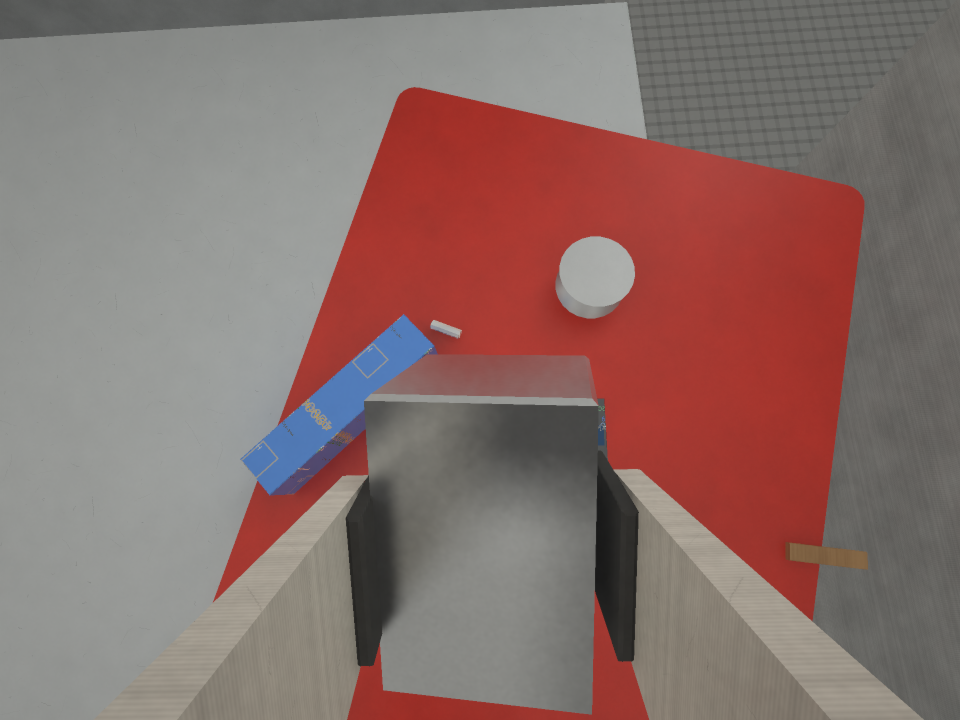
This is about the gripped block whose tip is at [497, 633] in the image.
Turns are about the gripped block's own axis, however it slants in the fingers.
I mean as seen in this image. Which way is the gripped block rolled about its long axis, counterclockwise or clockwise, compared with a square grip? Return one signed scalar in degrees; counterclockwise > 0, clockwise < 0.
-9
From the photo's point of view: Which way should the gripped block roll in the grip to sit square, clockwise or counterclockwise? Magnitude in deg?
9° counterclockwise
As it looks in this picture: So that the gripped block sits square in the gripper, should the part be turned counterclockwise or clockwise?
counterclockwise
